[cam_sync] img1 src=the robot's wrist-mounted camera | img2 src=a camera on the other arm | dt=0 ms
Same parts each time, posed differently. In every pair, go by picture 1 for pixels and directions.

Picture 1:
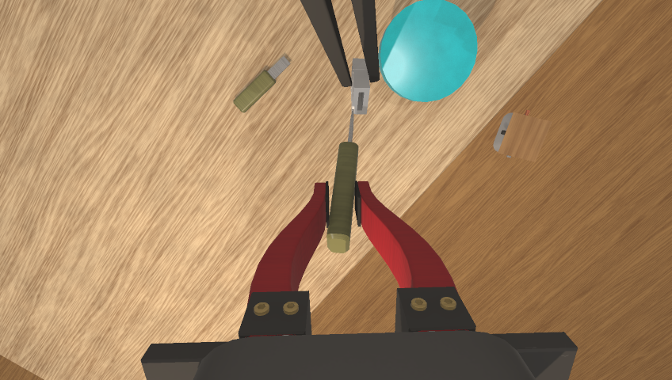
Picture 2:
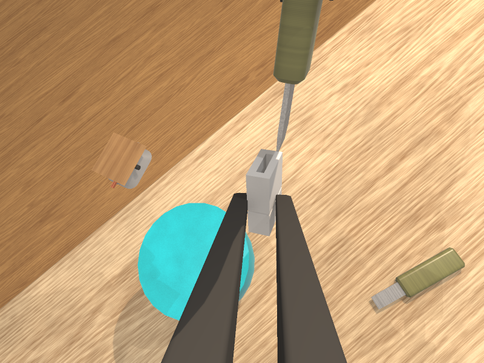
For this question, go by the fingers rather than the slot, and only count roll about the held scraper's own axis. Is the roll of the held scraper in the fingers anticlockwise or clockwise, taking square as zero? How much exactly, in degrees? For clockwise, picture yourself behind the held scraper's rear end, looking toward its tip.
0°
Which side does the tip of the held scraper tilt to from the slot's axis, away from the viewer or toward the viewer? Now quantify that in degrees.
3° toward
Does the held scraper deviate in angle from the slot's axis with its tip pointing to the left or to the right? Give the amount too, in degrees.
6° right
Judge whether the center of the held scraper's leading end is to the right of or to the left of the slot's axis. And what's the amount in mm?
5.9 mm left
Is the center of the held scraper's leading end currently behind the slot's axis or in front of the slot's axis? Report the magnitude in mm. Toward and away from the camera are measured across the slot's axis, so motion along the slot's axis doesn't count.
8.5 mm behind
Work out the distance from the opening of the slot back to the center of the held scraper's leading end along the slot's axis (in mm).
5.0

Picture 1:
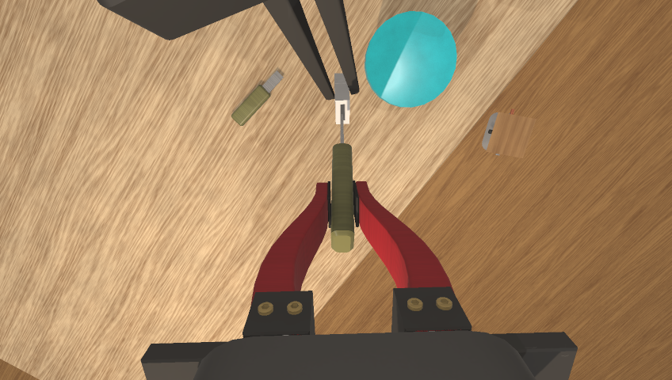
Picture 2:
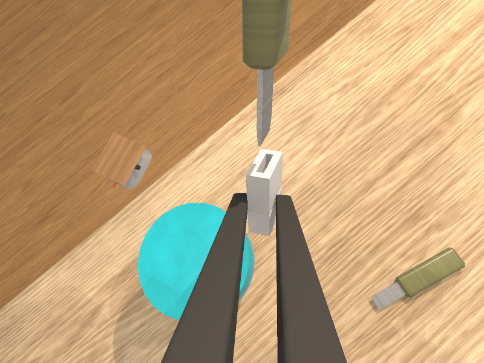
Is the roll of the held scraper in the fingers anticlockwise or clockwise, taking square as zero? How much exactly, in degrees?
0°
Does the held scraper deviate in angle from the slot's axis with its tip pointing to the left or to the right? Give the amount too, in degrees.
2° right
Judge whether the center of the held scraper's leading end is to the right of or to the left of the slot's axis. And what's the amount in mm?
0.9 mm left
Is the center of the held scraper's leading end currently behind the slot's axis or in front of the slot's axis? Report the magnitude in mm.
5.1 mm in front
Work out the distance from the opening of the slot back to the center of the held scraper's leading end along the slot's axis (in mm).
15.8

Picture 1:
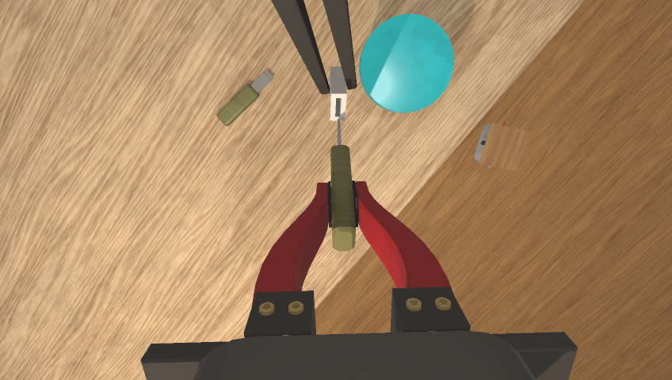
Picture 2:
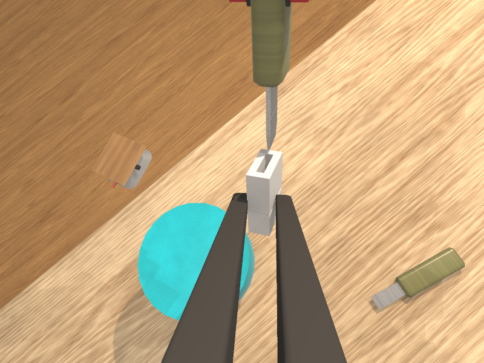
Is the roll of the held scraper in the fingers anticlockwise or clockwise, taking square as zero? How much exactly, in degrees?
0°
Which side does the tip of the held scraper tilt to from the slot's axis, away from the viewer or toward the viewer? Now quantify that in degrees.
2° away
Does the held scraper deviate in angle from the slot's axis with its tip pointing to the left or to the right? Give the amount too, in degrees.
0°
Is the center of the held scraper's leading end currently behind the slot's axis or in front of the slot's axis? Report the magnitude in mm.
14.3 mm behind
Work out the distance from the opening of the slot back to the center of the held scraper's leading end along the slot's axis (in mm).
2.6
